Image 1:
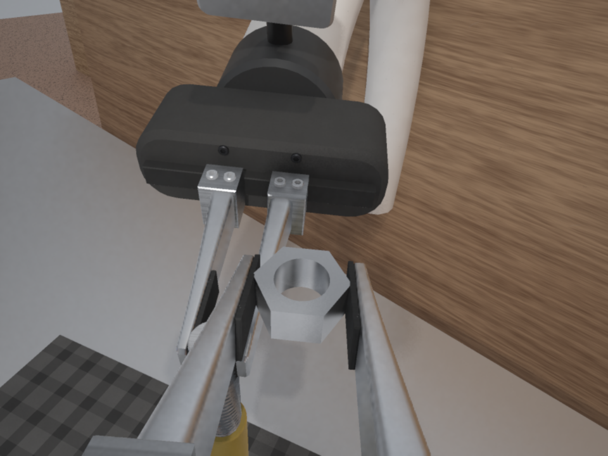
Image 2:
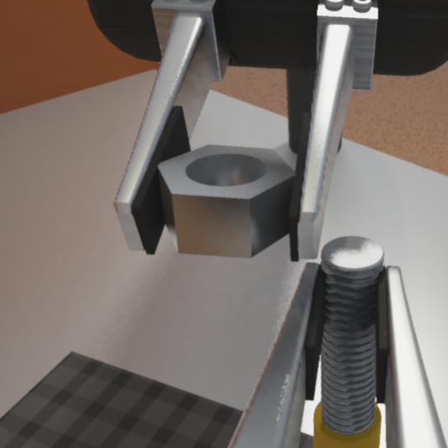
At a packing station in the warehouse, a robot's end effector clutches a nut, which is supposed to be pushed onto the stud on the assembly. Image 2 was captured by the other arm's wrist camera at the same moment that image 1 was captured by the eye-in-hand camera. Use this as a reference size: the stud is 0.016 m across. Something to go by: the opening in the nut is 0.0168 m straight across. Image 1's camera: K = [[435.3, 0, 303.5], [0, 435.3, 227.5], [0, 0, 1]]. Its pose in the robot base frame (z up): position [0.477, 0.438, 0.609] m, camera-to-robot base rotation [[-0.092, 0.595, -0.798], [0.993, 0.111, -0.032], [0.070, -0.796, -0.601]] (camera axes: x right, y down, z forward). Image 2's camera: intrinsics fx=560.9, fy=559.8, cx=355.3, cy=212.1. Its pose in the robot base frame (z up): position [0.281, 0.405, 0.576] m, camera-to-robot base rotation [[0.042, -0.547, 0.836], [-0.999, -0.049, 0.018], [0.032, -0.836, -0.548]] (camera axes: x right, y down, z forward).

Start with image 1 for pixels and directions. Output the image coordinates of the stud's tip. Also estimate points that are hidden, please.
[212, 339]

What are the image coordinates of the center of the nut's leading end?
[300, 307]

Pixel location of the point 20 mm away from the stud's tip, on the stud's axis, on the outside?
[206, 300]

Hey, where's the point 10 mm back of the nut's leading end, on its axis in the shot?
[301, 286]

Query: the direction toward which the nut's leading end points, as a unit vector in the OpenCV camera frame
[-0.04, 0.74, 0.67]

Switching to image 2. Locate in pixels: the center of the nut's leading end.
[230, 225]

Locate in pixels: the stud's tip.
[352, 251]

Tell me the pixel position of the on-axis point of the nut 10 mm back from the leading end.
[227, 184]

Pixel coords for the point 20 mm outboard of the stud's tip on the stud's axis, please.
[355, 176]

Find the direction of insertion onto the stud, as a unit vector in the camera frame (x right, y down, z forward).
[-0.03, 0.88, 0.48]

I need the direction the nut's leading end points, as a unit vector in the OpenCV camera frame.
[-0.06, 0.88, 0.47]

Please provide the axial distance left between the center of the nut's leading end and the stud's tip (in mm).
11

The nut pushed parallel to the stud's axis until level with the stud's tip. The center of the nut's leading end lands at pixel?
[233, 266]

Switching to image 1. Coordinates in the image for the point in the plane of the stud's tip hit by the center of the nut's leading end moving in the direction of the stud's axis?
[298, 327]

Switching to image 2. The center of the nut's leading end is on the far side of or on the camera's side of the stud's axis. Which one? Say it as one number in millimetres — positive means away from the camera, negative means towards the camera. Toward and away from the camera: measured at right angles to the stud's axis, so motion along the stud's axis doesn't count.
-5

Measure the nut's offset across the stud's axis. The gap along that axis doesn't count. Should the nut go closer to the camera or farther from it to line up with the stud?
Farther

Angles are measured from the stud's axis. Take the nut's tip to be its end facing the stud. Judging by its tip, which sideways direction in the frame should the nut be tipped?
Right

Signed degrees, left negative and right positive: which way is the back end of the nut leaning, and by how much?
+2°

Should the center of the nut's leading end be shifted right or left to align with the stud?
Right

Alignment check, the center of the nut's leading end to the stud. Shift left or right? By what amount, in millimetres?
28 mm right

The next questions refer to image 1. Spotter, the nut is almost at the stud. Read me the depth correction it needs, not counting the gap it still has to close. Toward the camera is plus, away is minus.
+4 mm

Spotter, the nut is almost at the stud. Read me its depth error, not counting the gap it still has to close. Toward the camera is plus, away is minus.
-4 mm
